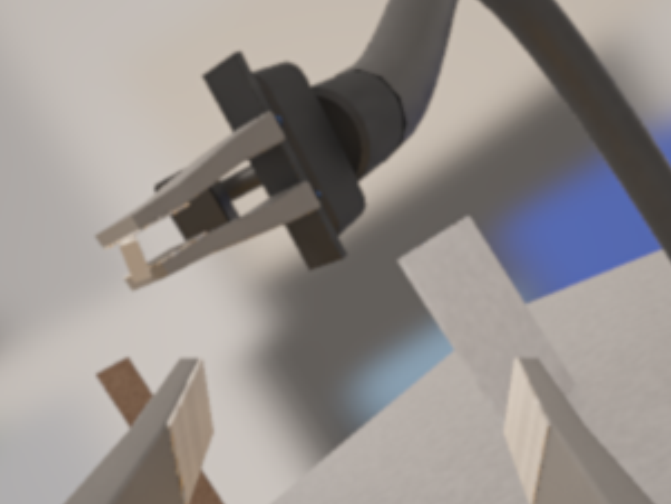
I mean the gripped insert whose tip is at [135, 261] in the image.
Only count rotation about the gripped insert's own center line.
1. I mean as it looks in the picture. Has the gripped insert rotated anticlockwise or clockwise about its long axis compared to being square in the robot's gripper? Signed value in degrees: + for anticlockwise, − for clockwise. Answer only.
-11
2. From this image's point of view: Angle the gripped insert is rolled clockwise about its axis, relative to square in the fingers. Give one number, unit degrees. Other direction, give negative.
11
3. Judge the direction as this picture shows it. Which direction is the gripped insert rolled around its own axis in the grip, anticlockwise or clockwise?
clockwise
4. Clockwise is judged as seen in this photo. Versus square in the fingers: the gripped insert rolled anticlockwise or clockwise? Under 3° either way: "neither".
clockwise
